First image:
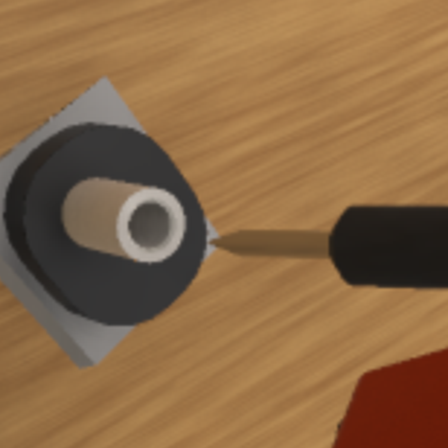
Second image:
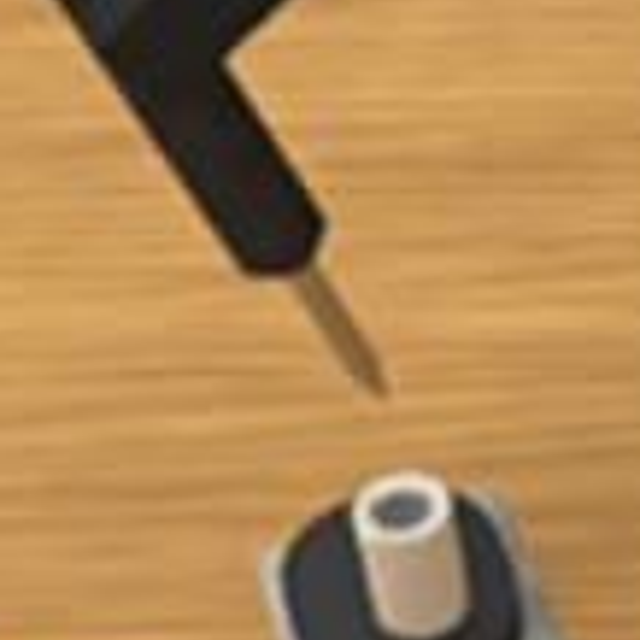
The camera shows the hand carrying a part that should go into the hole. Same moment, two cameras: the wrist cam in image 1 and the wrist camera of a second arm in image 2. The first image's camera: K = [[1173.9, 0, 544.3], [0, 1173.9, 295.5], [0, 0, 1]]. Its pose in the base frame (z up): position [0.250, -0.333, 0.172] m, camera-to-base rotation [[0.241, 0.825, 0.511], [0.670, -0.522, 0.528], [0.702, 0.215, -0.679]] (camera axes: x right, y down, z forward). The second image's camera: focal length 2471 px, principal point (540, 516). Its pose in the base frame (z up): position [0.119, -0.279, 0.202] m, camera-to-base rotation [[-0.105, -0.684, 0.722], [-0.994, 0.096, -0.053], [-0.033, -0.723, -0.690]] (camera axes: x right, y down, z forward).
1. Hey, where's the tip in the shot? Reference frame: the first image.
(209, 242)
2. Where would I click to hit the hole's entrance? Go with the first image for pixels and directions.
(151, 225)
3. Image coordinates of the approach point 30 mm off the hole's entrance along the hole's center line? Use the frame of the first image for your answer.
(285, 254)
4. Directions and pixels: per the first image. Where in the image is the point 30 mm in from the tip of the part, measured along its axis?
(413, 246)
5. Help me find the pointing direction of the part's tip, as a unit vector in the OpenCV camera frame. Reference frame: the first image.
[-0.92, -0.04, 0.40]
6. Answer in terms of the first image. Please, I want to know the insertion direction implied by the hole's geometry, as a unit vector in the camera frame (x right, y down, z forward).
[-0.75, -0.16, 0.64]
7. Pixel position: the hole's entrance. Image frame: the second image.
(401, 507)
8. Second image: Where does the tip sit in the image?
(387, 401)
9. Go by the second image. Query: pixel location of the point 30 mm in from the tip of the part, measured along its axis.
(241, 181)
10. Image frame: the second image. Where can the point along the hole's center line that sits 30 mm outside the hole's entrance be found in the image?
(353, 291)
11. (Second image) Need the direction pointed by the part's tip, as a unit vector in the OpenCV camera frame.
[0.42, 0.66, 0.62]
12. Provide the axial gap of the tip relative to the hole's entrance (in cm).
1.53 cm
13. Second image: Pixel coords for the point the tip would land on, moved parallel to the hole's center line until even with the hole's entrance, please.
(409, 506)
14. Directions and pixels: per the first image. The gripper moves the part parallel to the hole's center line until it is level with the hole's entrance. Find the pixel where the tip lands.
(145, 228)
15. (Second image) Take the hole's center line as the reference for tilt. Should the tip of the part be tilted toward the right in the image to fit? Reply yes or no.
no
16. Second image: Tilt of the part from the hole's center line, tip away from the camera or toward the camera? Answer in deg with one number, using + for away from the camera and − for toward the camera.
-5
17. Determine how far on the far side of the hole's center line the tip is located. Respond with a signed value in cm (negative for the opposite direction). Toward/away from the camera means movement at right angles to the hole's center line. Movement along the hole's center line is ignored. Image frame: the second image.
-0.02
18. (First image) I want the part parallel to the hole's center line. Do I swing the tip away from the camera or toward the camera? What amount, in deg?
Away, 16°
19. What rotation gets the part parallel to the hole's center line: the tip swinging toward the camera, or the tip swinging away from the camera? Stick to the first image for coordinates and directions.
Away
